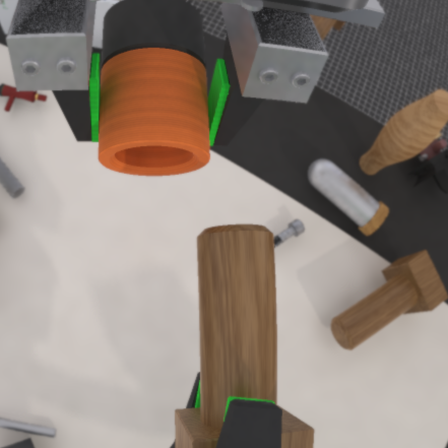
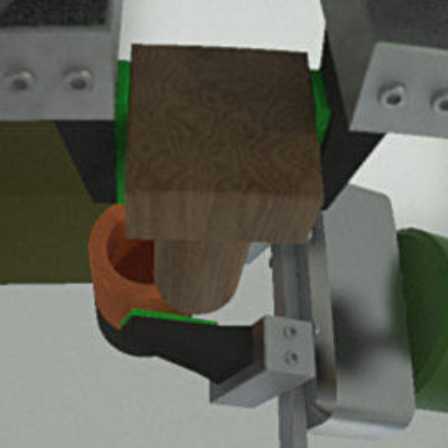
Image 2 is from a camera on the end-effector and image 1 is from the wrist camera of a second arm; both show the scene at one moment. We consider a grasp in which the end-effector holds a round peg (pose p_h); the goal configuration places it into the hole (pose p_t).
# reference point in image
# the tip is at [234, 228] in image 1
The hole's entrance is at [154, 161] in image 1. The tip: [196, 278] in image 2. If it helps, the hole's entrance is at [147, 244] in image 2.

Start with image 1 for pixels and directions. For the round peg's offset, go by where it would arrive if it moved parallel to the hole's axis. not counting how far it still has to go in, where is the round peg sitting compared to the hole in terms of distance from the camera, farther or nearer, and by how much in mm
nearer, 8.1 mm
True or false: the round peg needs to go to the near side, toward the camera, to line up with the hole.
False
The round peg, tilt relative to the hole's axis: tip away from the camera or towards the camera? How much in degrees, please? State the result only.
1° towards
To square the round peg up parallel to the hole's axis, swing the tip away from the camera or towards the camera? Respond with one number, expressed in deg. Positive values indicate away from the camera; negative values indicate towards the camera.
+1
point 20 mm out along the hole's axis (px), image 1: [154, 225]
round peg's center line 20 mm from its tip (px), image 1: [237, 302]
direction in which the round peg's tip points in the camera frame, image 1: [-0.03, -1.00, 0.08]
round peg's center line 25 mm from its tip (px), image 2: [203, 233]
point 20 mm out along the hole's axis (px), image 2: [149, 209]
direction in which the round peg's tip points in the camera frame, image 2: [-0.04, 0.27, 0.96]
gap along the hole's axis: 22.5 mm
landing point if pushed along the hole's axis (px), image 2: [189, 312]
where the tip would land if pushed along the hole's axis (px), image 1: [231, 151]
